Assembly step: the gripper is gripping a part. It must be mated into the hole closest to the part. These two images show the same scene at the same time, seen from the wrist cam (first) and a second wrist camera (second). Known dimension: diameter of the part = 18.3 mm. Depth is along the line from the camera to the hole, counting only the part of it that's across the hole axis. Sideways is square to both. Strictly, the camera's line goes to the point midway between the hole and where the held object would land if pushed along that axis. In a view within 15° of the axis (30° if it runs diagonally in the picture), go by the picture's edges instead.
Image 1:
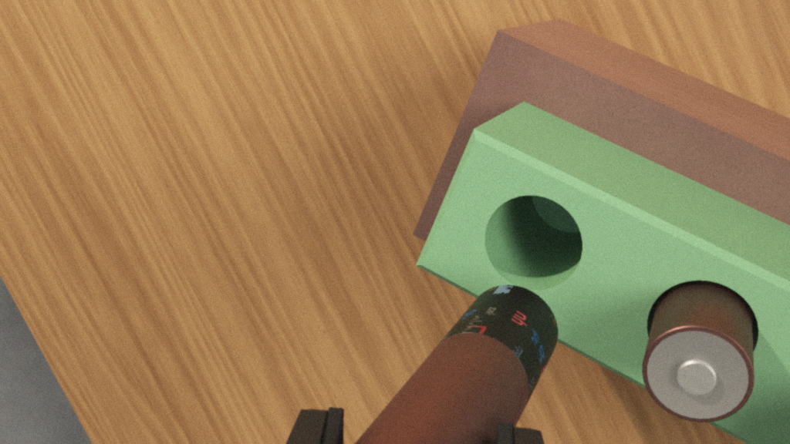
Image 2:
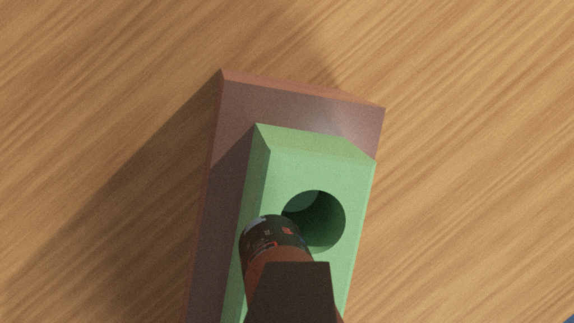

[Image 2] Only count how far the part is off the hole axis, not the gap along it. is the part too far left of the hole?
yes
